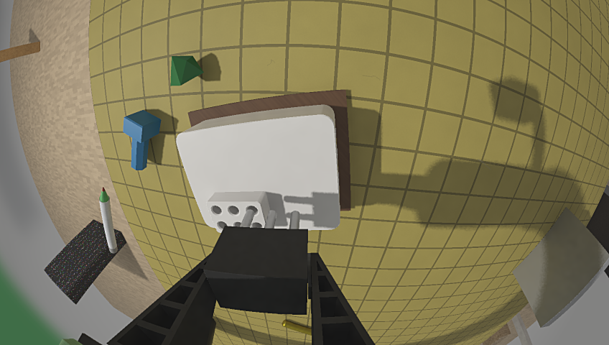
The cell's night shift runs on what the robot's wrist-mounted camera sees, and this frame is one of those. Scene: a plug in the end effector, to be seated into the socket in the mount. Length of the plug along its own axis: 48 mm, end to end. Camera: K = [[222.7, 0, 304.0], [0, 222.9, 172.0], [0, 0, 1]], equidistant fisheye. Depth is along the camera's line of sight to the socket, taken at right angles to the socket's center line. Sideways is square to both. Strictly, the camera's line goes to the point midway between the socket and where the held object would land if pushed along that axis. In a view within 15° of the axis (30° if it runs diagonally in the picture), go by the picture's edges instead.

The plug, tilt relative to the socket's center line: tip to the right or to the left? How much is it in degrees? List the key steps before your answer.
Tip at (273, 223)
30 mm back along its center line: (264, 263)
If it were straight, that would be at (258, 265)
The difference has a component of 4.4 px to the right
At about 2.3 px/mm, that's 4.4 / 2.3 = 1.9 mm
Its tail end leans asin(1.9 / 30) = 4° that way, so its tip points to the left
Answer: Left, 4°
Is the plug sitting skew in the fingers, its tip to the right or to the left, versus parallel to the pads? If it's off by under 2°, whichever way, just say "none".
none
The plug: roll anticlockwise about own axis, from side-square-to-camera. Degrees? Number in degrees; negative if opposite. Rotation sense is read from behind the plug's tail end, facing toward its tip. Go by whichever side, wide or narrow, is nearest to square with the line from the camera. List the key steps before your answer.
Across its tip, its midline runs from (248, 222) to (298, 223)
Square to the camera, that would run from (248, 217) to (298, 228)
So it's rolled about 14° anticlockwise
Answer: 14
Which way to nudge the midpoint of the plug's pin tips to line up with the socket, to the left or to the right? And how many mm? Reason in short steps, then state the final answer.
Tip at (273, 223), socket at (236, 219)
Gap along the axis ≈ 6.2 mm
Pushed straight in, it lands at (275, 216)
Its miss has a component of 34.3 px to the right
Scale that way ≈ 1.73 px/mm
Offset = 34.3 / 1.73 = 19.8 mm
Answer: Left, 19.8 mm
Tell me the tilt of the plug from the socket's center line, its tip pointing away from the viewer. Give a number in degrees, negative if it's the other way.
6
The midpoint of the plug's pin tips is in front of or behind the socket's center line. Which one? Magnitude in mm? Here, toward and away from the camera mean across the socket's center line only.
In front, 16.1 mm
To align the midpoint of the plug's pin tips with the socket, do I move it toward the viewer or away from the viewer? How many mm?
Away, 16.1 mm
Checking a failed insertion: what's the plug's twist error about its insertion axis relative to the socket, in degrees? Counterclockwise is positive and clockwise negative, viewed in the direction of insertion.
-7°
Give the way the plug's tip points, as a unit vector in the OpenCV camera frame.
[0.02, -0.40, 0.92]
